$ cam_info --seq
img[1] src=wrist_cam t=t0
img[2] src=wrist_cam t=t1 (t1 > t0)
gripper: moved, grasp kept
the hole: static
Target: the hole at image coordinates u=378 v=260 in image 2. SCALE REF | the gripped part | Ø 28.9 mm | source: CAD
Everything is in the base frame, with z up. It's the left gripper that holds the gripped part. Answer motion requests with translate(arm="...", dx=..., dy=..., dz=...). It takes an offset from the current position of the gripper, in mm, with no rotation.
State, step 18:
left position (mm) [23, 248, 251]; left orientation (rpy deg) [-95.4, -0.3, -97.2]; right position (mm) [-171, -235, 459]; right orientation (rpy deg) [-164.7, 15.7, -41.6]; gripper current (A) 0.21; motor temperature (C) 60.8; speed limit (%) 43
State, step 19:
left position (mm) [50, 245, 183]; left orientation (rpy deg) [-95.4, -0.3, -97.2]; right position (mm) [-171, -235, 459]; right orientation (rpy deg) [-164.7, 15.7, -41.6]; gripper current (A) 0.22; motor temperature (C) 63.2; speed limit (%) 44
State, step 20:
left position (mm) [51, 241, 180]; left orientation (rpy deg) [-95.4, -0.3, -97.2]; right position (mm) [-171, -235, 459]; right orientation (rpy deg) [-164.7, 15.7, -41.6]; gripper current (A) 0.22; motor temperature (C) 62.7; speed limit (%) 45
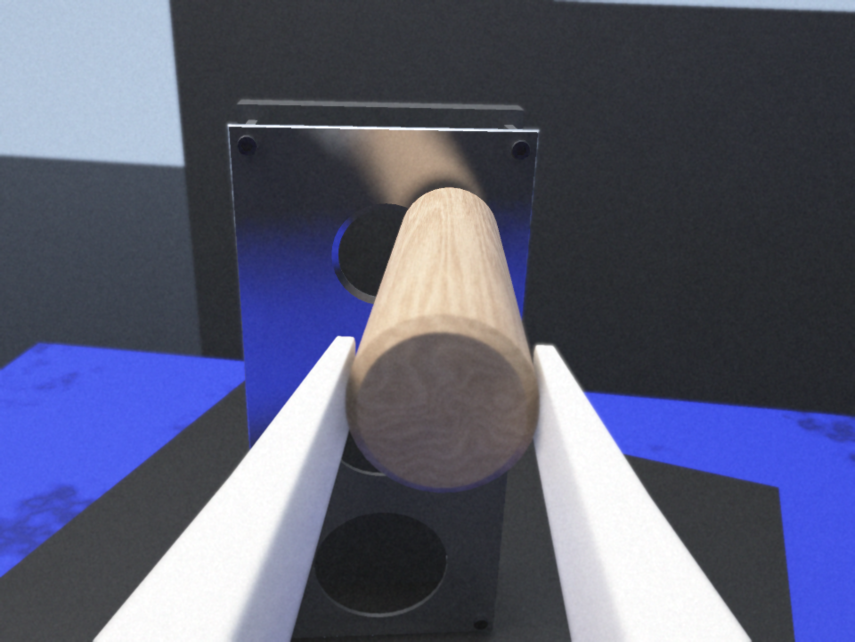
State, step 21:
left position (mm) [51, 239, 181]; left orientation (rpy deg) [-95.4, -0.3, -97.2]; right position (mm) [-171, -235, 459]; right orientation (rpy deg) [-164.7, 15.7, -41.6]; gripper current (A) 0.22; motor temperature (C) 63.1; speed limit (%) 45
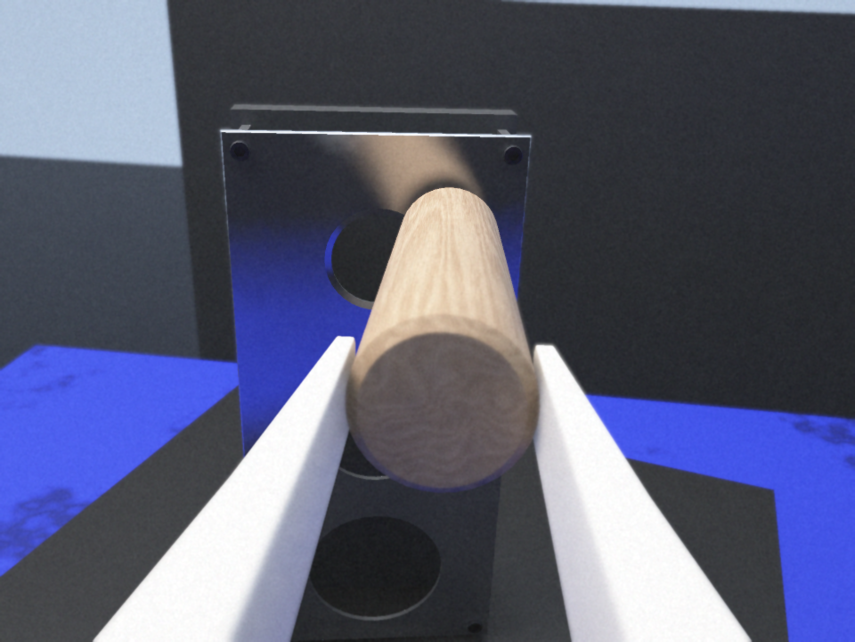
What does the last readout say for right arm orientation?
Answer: [-164.7, 15.7, -41.6]

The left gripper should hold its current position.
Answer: translate(arm="left", dx=0, dy=0, dz=0)

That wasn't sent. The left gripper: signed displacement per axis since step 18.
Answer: [28, -9, -70]
